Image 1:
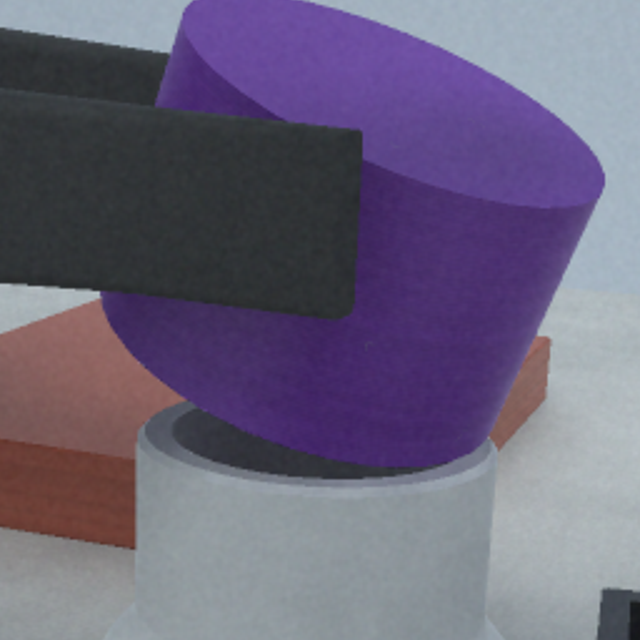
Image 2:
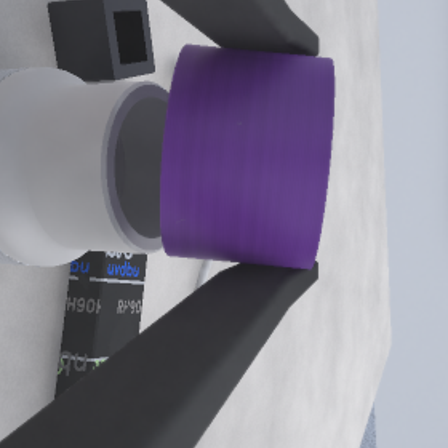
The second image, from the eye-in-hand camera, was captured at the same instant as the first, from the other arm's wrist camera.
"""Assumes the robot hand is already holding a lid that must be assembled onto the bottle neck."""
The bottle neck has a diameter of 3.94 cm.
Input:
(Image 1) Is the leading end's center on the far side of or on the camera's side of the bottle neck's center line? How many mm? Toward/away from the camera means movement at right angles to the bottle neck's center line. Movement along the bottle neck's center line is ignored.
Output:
Far side, 5.1 mm
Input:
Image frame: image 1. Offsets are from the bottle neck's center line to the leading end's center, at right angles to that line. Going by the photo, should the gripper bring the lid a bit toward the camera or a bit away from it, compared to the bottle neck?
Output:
A bit toward the camera, 5.1 mm.
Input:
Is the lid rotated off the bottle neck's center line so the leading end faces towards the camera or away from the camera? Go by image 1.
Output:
Away
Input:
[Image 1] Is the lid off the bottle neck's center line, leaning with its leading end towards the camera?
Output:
No
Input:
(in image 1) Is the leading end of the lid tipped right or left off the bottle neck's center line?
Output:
Left
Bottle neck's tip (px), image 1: [320, 433]
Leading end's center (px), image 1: [304, 346]
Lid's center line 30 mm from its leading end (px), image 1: [398, 99]
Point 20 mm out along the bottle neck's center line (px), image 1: [329, 252]
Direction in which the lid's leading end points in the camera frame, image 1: [-0.38, 0.80, 0.47]
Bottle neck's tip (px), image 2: [155, 167]
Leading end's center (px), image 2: [179, 151]
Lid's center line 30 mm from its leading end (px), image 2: [316, 164]
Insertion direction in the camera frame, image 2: [-0.94, -0.02, 0.35]
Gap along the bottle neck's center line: 8.5 mm
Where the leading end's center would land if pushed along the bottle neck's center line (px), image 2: [145, 151]
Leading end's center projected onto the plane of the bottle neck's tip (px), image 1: [300, 420]
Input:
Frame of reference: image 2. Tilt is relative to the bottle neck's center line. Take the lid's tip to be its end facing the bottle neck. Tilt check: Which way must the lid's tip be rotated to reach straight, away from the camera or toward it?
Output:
The tip must be rotated 21° away from the camera.
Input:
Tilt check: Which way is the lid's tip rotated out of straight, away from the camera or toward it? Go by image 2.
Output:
The tip is rotated 21° toward the camera.
